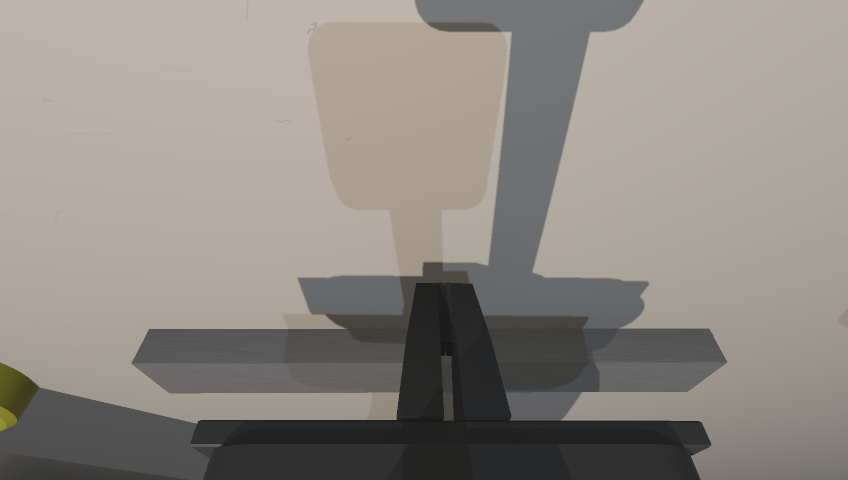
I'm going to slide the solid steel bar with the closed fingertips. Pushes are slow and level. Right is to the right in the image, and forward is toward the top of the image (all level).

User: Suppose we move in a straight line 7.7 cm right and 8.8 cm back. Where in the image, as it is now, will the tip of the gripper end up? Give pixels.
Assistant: [587, 387]

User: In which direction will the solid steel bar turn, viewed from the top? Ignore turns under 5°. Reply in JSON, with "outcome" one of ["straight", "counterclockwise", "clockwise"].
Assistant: {"outcome": "clockwise"}

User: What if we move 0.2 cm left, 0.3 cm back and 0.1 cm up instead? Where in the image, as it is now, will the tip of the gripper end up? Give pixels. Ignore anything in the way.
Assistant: [436, 297]
